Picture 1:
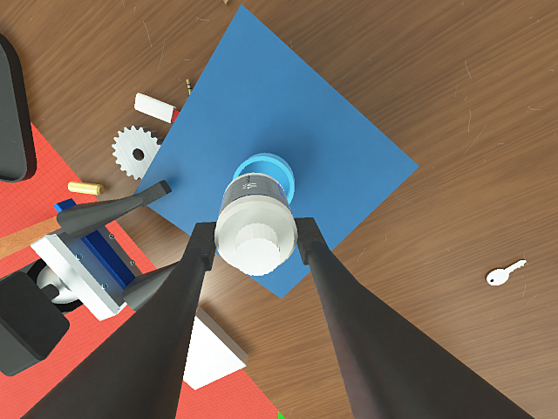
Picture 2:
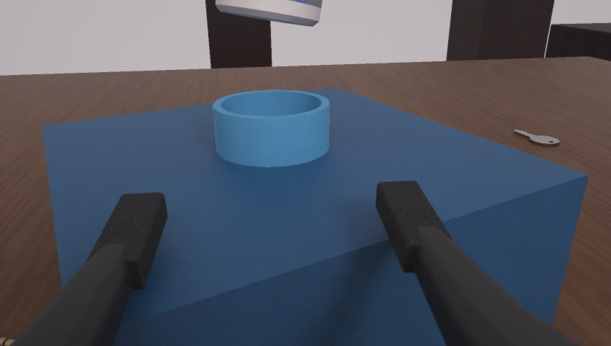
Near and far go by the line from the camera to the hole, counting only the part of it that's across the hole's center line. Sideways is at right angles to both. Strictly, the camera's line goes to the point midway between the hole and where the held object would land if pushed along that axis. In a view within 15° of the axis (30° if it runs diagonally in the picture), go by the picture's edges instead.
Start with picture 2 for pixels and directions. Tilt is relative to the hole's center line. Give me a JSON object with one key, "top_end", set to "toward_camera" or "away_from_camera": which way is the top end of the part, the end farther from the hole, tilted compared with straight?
{"top_end": "away_from_camera"}

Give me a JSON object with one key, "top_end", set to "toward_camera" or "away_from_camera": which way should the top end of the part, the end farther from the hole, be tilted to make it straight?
{"top_end": "toward_camera"}

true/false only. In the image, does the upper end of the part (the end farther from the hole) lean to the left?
false

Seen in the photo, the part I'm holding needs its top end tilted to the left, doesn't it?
Yes

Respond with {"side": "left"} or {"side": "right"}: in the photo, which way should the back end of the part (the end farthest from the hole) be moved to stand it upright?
{"side": "left"}
